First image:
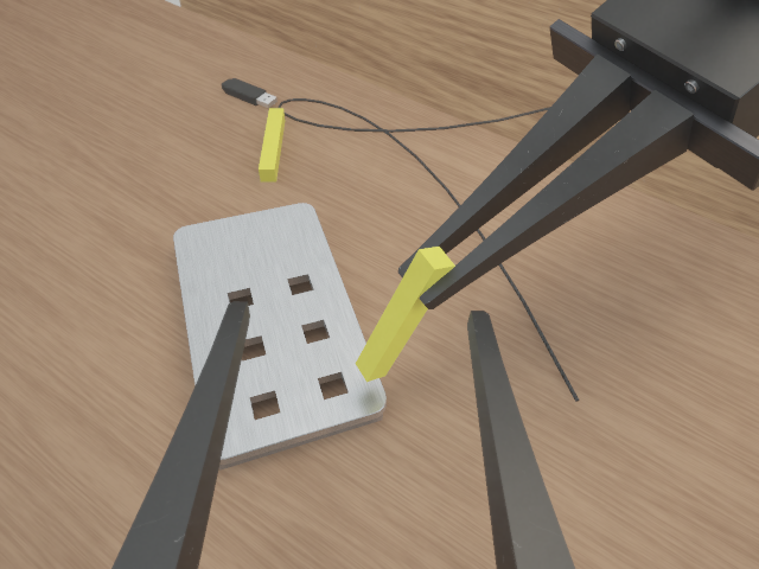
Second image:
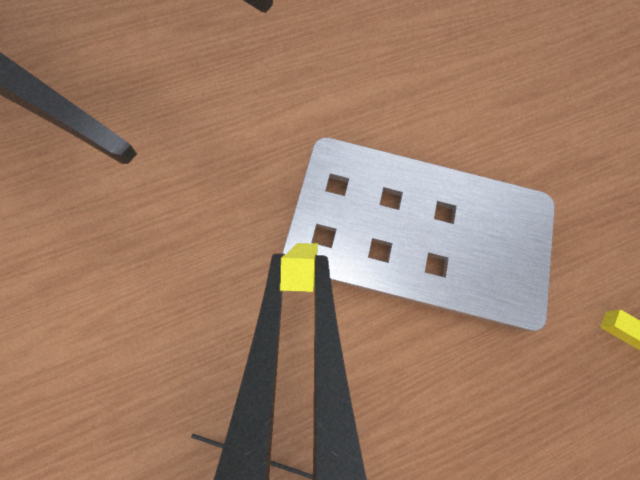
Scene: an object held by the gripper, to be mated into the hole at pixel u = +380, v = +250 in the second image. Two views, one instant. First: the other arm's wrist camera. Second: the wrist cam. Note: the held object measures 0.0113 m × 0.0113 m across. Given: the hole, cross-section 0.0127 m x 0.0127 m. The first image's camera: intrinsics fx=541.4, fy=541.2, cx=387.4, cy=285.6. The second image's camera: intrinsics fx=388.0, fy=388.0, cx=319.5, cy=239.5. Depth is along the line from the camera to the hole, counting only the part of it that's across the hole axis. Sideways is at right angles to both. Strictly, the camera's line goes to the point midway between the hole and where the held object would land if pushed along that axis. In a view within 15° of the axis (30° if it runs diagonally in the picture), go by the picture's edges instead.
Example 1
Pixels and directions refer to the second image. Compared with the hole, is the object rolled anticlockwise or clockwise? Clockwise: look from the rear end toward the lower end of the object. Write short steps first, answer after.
Across its lower end, its midline runs from (296, 253) to (317, 253)
Matched to the hole, that would run from (297, 250) to (317, 256)
So it's rolled about 13° anticlockwise
Answer: Anticlockwise
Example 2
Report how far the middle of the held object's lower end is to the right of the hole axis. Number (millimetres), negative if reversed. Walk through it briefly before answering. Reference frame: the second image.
Lower end at (307, 253), hole at (380, 250)
Gap along the axis ≈ 16.3 mm
Pushed straight in, it lands at (306, 260)
Its miss has a component of 62.3 px to the left
Scale that way ≈ 1.71 px/mm
Offset = 62.3 / 1.71 = 36.4 mm
Answer: -36.4
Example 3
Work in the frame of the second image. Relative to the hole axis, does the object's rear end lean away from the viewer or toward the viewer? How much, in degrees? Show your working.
Lower end at (307, 253)
50 mm back along its center line: (301, 265)
If it were straight, that would be at (310, 222)
The difference has a component of 40.4 px toward the viewer
At about 2.34 px/mm, that's 40.4 / 2.34 = 17.3 mm
Its rear end leans asin(17.3 / 50) = 20° that way, so its lower end points away from the viewer
Answer: Toward, 20 deg
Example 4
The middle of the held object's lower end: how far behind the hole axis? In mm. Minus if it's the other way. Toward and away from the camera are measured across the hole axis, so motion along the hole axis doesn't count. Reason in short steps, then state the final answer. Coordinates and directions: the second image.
The second image: lower end at (307, 253), hole at (380, 250)
The first image: lower end at (370, 369), hole at (315, 331)
Let g be the gap along the axis, d the offset away from the second image's camera, and s the offset to the right in the second image
s ≈ -36.3 mm
In the second image it looks -25.3 mm out along the axis: 0.34 g + 0.92 d + 0.22 s = -25.3
In the first image it looks -21.3 mm out along the axis: 0.57 g + 0.02 d + 0.82 s = -21.3
Solving: g = 15.7 mm, d = -24.6 mm
Answer: -24.6
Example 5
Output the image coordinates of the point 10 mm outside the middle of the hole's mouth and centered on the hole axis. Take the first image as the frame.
(314, 320)
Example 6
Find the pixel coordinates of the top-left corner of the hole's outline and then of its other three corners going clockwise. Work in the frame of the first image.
(301, 325), (323, 319), (330, 337), (306, 344)
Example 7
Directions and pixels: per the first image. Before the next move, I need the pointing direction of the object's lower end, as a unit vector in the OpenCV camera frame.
[-0.37, 0.68, 0.63]
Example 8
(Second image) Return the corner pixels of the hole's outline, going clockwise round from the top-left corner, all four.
(372, 237), (392, 243), (388, 263), (367, 257)
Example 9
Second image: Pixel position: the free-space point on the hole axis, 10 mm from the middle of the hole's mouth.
(383, 245)
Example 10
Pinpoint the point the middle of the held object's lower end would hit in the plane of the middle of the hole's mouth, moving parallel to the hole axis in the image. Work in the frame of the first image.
(369, 386)
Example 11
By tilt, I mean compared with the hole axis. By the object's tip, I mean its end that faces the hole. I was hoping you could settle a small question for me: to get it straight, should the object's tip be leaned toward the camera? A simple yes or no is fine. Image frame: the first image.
No
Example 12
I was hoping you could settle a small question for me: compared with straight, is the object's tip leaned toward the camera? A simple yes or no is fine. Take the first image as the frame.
Yes
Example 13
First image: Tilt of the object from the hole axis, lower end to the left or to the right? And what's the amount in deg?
Left, 20 deg
